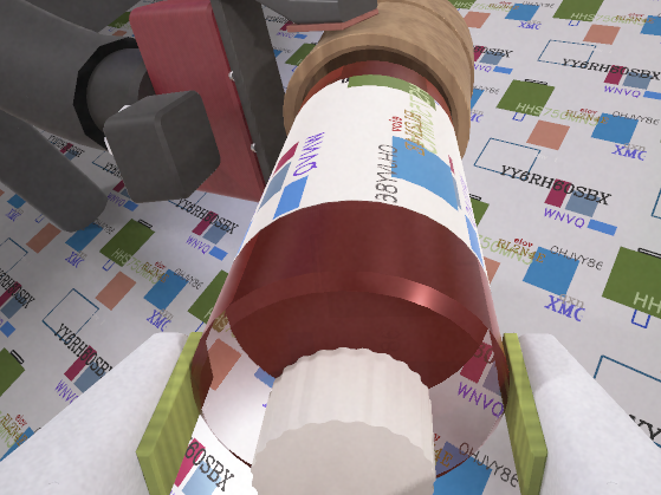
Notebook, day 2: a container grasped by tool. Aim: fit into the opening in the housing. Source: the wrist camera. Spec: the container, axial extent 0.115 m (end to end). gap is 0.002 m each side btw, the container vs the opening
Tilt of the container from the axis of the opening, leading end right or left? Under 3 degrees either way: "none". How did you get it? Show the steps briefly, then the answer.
Leading end at [375, 133]
50 mm back along its center line: [367, 218]
If it were straight, that would be at [343, 220]
The difference has a component of 21.4 px right
At about 3.91 px/mm, that's 21.4 / 3.91 = 5.5 mm
Its tail end leans asin(5.5 / 50) = 6° that way, so its leading end points left
Answer: Left
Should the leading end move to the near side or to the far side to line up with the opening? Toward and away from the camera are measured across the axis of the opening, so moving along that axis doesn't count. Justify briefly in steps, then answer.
Leading end at [375, 133], opening at [374, 125]
Gap along the axis ≈ 12.9 mm
Pushed straight in, it lands at [381, 117]
Its miss has a component of 9.8 px to the near side
Scale that way ≈ 2.44 px/mm
Offset = 9.8 / 2.44 = 4.0 mm
Answer: Far side
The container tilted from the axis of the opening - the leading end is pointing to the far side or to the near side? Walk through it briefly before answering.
If it were straight, the container would be seen about 29° from end-on
It's seen about 26° from end-on
Its tail end leans 29 - 26 = 3° to the near side, so its leading end points to the far side
Answer: Far side
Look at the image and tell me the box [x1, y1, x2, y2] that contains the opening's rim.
[299, 51, 452, 190]
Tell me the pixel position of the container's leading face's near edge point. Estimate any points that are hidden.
[398, 68]
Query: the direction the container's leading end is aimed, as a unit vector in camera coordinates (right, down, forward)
[-0.01, -0.43, 0.90]
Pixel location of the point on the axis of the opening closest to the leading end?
[368, 141]
